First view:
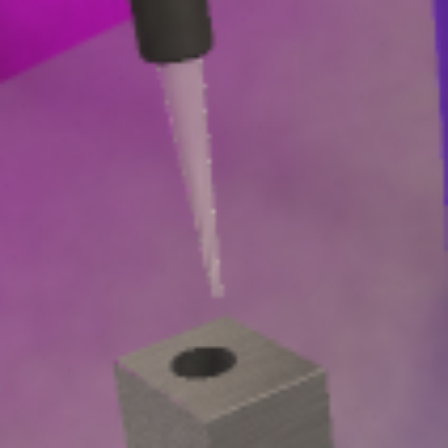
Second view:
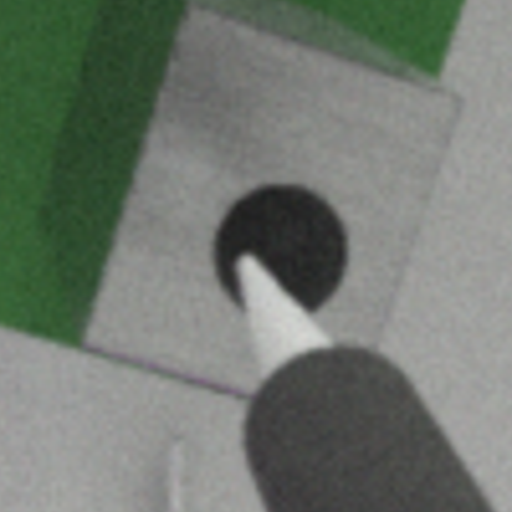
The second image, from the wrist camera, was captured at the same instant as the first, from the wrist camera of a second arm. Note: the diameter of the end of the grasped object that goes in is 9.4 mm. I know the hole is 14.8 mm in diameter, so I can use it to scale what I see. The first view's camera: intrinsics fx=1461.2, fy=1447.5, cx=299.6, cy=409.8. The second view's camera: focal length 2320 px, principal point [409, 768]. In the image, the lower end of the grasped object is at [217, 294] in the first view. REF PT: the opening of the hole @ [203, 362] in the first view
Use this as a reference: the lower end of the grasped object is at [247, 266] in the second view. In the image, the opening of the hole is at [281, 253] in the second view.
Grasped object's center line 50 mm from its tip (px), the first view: [179, 65]
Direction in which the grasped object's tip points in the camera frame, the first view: [0.12, 0.88, 0.46]
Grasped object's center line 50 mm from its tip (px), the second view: [328, 422]
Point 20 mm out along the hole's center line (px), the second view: [312, 293]
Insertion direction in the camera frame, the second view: [-0.20, -0.40, 0.90]
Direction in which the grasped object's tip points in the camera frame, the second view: [-0.19, -0.44, 0.87]
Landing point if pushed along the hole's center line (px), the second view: [228, 239]
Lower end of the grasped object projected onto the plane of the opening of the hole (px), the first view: [224, 352]
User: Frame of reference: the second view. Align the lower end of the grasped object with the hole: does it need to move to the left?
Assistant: No
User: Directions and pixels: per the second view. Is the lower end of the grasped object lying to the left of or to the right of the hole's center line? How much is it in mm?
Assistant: Left, 5.6 mm
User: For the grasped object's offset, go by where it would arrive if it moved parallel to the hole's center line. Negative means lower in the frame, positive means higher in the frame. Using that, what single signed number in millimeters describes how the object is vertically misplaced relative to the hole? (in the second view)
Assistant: +1.7 mm
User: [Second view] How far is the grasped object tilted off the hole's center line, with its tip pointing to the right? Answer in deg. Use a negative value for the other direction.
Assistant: 1
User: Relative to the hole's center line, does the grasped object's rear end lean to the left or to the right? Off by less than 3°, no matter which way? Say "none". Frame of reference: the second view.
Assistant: none
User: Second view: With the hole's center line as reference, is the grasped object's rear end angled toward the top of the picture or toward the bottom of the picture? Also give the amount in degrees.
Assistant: Down, 3°
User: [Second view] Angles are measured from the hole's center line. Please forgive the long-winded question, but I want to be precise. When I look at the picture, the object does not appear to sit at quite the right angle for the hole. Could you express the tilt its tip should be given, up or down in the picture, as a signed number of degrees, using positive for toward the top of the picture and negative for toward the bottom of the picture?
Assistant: -3°
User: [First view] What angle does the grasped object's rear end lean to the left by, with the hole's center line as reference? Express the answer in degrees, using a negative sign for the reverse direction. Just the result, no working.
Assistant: 2
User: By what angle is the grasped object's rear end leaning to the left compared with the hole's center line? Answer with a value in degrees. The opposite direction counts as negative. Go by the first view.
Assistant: 2
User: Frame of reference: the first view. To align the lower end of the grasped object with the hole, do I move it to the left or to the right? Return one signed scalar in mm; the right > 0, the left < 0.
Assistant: -4.9
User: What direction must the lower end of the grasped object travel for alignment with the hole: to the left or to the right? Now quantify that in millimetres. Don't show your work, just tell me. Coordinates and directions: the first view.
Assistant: Left, 4.9 mm
